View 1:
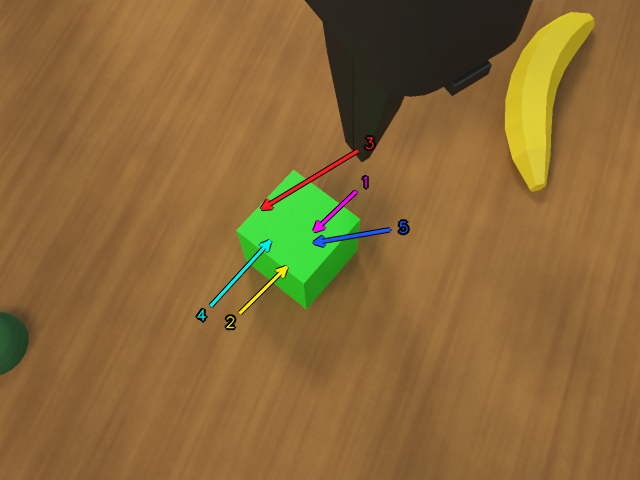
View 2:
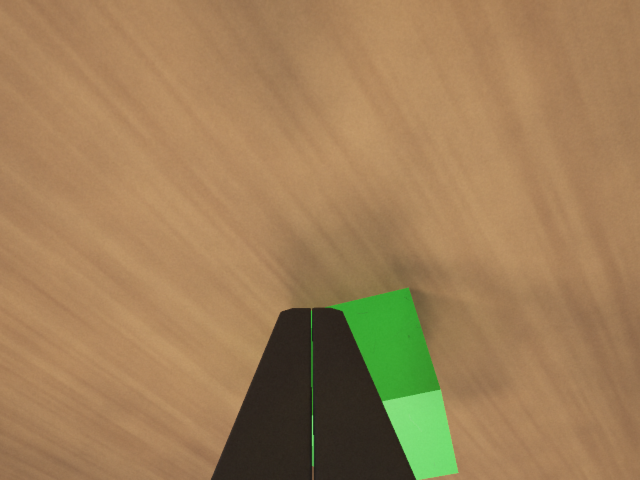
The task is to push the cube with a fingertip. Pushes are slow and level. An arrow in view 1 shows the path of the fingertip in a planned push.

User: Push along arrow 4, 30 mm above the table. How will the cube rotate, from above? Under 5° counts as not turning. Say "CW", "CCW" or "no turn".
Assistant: CW
